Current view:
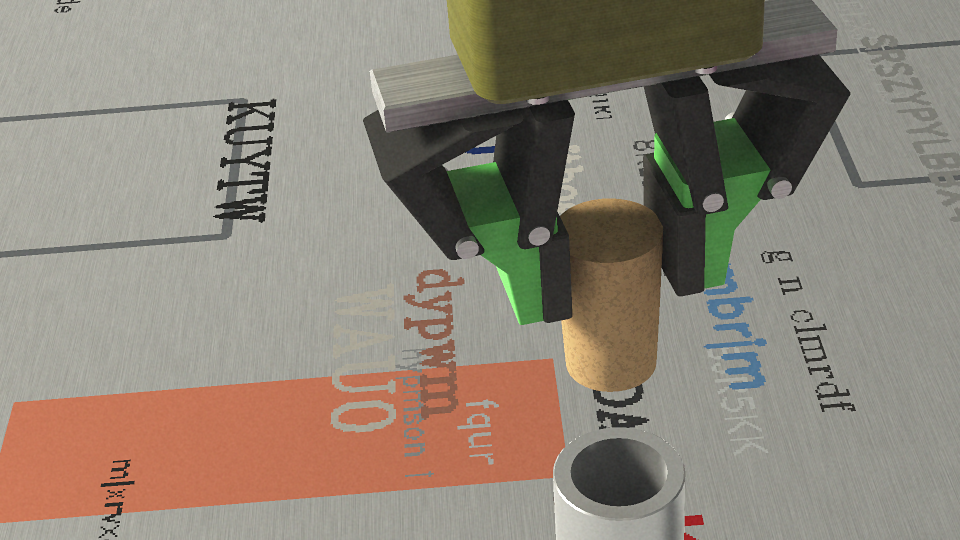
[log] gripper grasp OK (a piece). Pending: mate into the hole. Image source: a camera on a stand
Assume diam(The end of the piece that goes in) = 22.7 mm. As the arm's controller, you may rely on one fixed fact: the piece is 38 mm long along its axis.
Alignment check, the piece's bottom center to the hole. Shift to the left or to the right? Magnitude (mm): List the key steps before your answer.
Bottom at [611, 361], hole at [618, 471]
Gap along the axis ≈ 30.9 mm
Pushed straight in, it lands at [612, 458]
Its miss has a component of 6.0 px to the left
Scale that way ≈ 4.14 px/mm
Offset = 6.0 / 4.14 = 1.4 mm
So: right, 1.4 mm

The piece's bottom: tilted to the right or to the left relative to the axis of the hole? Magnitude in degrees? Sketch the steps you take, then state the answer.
Bottom at [611, 361]
30 mm back along its center line: [608, 258]
If it were straight, that would be at [609, 258]
The difference has a component of 1.0 px to the left
At about 4.54 px/mm, that's 1.0 / 4.54 = 0.2 mm
Its back end leans asin(0.2 / 30) = 0° that way
So: 0°

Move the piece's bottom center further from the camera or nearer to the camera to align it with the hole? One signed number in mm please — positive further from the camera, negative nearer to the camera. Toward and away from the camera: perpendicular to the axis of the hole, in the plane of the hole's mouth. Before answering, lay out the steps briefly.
Bottom at [611, 361], hole at [618, 471]
Gap along the axis ≈ 30.9 mm
Pushed straight in, it lands at [612, 458]
Its miss has a component of 13.2 px further from the camera
Scale that way ≈ 2.9 px/mm
Offset = 13.2 / 2.9 = 4.6 mm
So: -4.6
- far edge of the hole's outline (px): [618, 438]
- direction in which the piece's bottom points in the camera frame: [0.07, 0.80, 0.60]
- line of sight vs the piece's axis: 49°
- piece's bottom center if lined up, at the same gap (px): [617, 374]
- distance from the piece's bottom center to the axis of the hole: 4.8 mm
